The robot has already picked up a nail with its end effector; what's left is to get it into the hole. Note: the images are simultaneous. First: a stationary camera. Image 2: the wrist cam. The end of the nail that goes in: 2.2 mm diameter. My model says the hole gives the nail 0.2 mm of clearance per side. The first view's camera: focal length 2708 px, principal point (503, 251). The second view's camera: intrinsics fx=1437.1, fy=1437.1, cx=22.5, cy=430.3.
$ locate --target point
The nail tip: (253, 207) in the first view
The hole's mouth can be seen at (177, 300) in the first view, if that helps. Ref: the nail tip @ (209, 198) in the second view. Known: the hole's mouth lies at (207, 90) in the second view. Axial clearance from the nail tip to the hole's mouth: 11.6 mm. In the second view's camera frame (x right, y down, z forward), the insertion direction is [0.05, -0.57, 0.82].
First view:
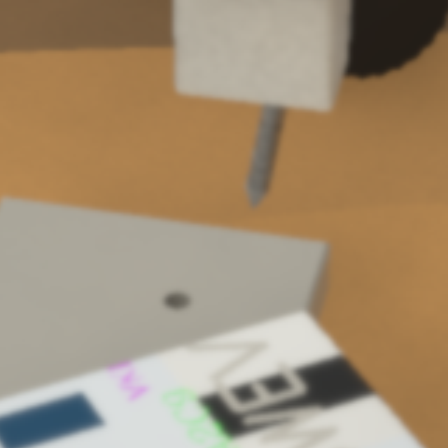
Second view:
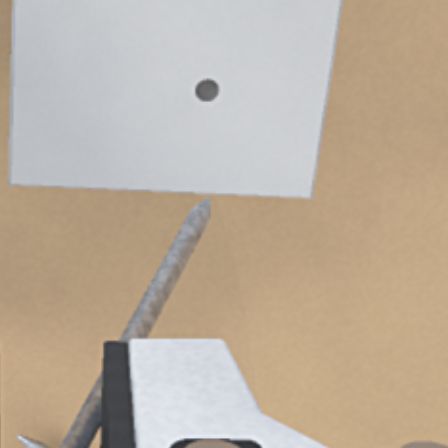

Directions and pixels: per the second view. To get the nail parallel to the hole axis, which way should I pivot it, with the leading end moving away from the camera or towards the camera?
away
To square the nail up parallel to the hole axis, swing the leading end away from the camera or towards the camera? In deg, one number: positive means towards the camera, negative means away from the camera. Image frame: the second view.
-5
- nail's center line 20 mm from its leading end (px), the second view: (145, 316)
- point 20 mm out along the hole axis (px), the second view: (219, 170)
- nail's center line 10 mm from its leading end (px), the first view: (266, 143)
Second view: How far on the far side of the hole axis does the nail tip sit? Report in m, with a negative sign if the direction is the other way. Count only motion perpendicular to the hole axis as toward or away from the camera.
+0.007
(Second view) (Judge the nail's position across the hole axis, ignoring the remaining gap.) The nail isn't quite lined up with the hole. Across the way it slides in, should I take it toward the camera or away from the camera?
toward
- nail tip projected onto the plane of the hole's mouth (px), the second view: (202, 151)
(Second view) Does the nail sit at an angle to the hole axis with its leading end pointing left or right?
right
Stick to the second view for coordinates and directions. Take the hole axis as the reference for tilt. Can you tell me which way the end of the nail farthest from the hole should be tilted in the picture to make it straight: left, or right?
Right
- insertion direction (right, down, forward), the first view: [-0.08, 0.81, 0.58]
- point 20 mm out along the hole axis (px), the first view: (179, 120)
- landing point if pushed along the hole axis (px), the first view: (250, 309)
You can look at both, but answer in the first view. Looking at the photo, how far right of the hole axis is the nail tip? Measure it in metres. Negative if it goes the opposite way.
+0.007
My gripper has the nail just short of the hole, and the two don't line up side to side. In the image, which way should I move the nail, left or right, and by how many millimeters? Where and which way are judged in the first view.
Left, 7 mm
